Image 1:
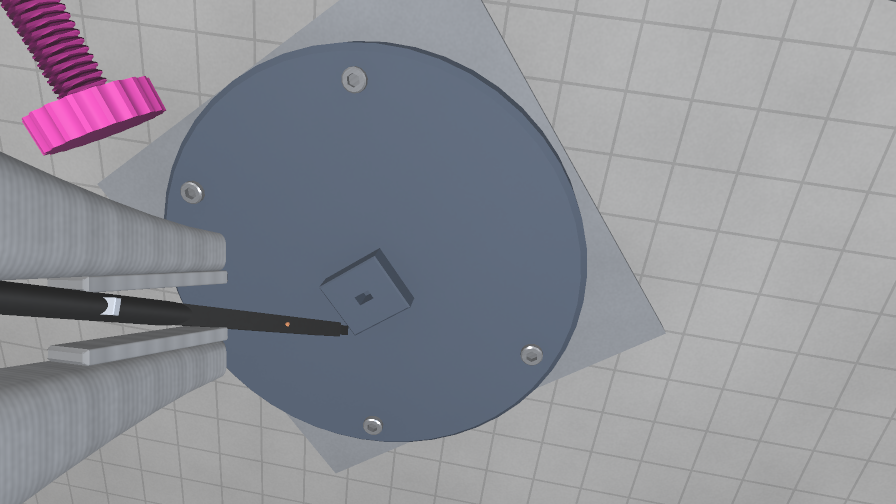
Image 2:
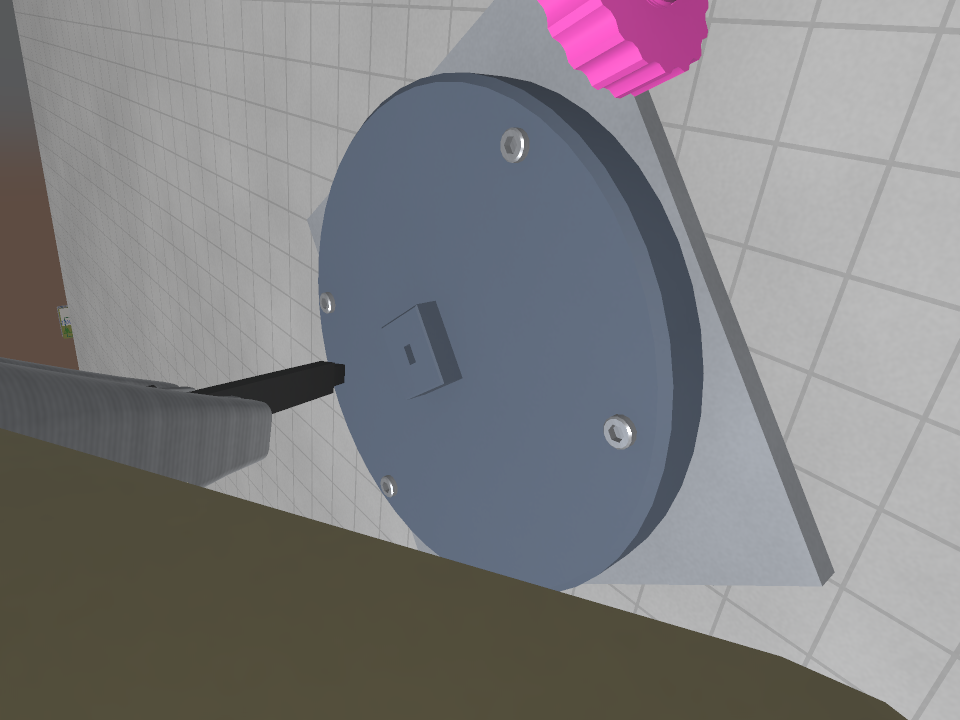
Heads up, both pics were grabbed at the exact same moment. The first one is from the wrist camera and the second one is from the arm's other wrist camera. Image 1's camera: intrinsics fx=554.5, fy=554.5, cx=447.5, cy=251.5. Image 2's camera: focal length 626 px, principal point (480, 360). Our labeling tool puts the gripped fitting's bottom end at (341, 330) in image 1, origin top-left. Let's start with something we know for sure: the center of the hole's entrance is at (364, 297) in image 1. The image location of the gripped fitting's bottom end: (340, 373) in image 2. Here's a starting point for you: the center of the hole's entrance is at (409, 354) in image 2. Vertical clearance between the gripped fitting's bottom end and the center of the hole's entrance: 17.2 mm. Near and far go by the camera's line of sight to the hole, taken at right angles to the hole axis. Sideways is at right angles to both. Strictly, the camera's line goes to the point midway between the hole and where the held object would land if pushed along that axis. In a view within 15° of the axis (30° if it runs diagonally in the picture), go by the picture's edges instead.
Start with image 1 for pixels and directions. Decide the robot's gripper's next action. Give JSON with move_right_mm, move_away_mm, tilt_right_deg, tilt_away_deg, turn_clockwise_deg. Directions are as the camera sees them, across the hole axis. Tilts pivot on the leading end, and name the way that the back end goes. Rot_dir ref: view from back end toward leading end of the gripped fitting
{"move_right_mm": 0.7, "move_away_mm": 0.7, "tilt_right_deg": 27, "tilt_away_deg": 22, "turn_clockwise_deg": -28}

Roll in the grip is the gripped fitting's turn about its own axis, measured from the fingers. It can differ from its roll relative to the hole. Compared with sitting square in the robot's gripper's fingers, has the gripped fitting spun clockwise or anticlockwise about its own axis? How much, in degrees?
0 degrees

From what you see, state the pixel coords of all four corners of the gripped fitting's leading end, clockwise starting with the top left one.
(333, 325), (348, 325), (348, 335), (333, 334)

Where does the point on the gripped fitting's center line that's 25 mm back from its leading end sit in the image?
(268, 323)

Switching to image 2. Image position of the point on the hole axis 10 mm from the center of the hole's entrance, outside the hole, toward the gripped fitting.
(369, 364)

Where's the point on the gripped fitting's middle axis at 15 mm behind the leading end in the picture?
(299, 384)

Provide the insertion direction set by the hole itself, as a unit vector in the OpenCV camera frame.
[0.74, -0.21, 0.64]

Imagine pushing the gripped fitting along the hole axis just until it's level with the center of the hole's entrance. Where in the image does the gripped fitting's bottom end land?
(412, 354)

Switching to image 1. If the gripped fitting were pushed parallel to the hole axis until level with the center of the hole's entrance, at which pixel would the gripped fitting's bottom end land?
(362, 294)
